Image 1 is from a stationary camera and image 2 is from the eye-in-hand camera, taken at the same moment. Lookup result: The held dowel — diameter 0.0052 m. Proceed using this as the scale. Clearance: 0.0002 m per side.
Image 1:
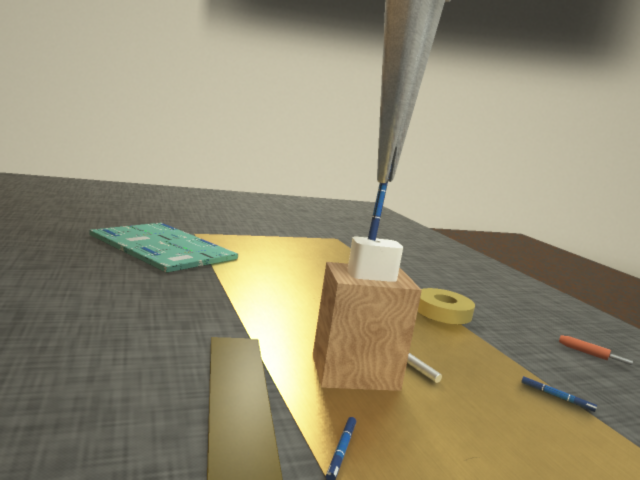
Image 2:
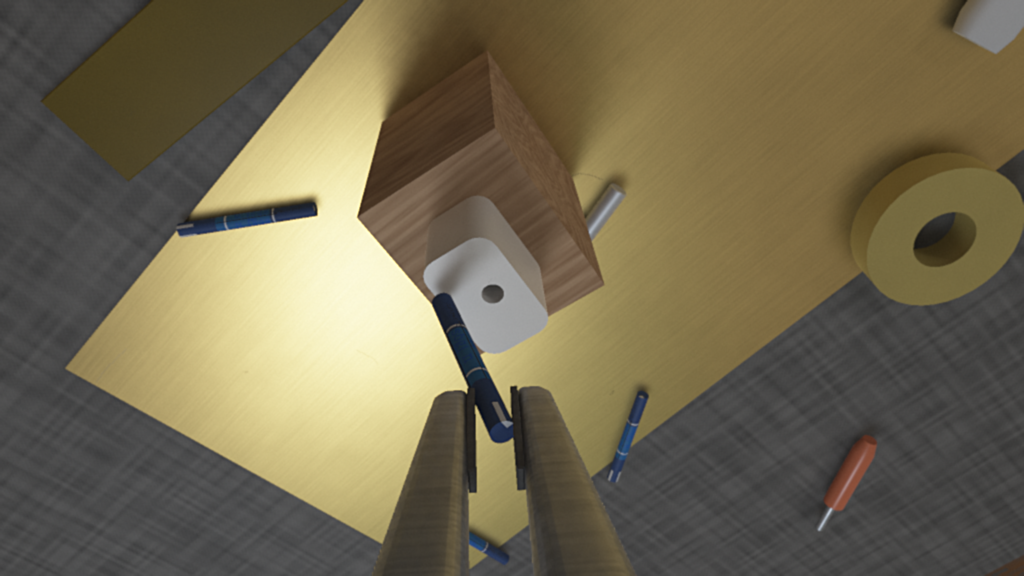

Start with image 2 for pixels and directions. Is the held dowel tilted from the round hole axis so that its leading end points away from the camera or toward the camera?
Away
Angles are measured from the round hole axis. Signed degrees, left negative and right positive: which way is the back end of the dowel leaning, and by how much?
+15°
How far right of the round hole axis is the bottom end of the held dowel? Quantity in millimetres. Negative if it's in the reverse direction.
-12.3
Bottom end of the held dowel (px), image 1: (371, 240)
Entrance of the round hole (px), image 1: (376, 241)
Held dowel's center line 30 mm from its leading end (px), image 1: (381, 194)
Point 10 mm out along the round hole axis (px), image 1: (379, 226)
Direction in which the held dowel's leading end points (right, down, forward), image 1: [-0.21, 0.98, 0.00]
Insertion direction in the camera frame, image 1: [-0.14, 0.96, 0.25]
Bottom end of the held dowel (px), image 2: (442, 302)
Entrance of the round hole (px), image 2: (492, 293)
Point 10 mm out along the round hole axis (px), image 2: (494, 316)
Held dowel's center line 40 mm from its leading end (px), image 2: (488, 400)
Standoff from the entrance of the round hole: 3.1 mm
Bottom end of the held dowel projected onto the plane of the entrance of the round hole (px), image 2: (442, 295)
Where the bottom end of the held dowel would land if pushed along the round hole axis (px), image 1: (370, 244)
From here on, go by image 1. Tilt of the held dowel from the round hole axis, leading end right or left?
Left
